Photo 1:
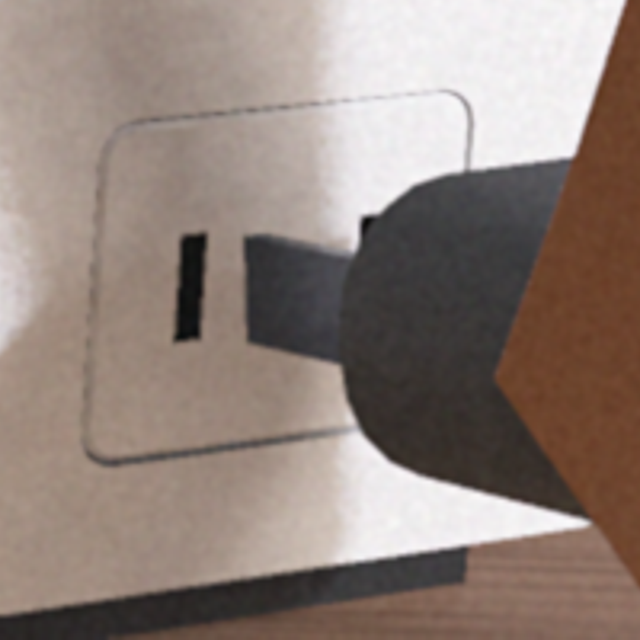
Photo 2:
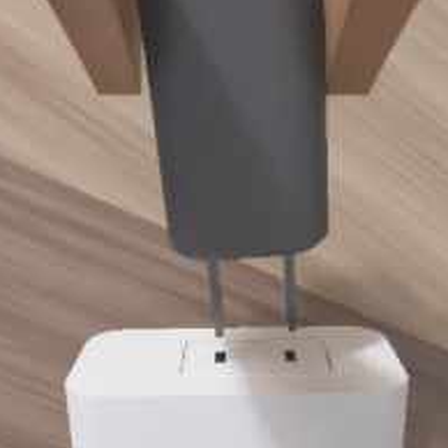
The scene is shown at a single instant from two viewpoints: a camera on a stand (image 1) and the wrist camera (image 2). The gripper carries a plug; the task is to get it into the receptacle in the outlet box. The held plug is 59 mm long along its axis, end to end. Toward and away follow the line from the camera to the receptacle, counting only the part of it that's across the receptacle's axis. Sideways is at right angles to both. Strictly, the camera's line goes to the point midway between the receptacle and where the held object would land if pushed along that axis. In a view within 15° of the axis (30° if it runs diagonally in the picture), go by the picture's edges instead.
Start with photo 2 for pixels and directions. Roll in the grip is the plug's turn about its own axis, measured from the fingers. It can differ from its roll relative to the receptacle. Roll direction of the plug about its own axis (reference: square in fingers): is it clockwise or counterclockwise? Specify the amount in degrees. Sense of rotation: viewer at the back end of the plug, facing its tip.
0°
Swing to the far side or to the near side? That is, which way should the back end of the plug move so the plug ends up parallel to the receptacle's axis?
far side
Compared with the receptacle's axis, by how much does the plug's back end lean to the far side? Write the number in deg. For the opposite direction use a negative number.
-9
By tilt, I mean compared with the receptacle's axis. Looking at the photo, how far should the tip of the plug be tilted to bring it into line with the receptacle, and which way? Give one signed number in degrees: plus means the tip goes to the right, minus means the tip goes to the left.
-4°
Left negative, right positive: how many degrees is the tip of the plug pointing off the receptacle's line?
4°
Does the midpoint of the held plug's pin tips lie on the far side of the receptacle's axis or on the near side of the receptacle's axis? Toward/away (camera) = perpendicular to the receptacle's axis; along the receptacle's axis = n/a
near side
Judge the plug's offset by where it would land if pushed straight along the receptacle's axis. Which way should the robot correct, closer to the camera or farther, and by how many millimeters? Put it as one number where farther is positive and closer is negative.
+2 mm
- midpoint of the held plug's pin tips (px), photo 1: [338, 274]
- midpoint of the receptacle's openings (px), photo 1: [280, 276]
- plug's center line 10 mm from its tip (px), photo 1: [447, 297]
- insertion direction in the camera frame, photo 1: [-0.44, -0.22, 0.87]
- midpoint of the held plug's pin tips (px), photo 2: [255, 327]
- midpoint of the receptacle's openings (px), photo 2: [255, 356]
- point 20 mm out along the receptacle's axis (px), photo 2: [254, 245]
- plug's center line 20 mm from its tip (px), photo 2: [247, 216]
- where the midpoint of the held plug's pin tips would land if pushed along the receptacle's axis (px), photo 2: [256, 360]
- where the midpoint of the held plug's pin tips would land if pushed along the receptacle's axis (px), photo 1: [282, 244]
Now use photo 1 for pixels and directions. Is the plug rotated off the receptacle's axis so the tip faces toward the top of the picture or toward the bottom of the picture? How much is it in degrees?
10° down
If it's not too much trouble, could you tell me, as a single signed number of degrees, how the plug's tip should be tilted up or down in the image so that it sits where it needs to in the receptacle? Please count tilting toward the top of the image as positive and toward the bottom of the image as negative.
+10°
